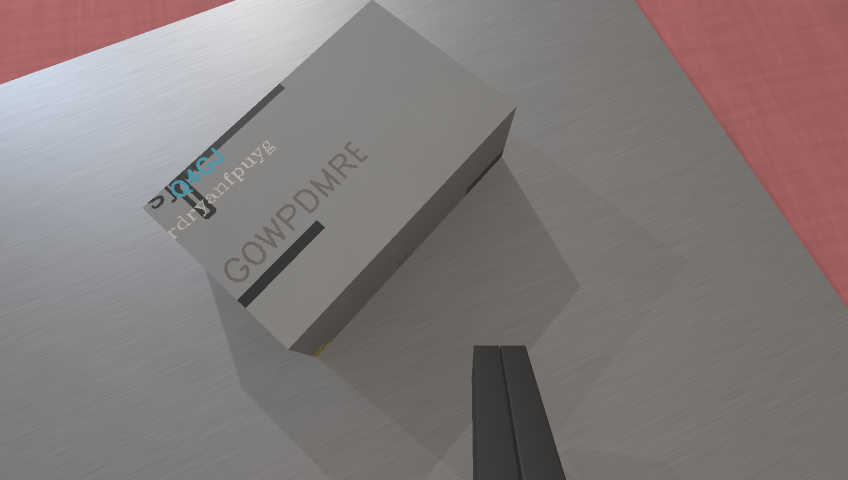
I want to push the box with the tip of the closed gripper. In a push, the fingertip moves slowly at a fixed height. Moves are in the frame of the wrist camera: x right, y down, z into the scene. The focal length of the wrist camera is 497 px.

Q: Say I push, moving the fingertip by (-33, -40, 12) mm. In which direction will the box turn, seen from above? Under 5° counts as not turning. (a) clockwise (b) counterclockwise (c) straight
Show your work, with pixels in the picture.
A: The push goes from (498, 362) to (367, 203).
In the picture, it goes mostly up.
The center of mass is at (344, 179). Projected to the push's height, it's at (342, 173).
The push's line passes through the center of mass.
Pushing up, through the center of mass, slides it with almost no turn.
Answer: c
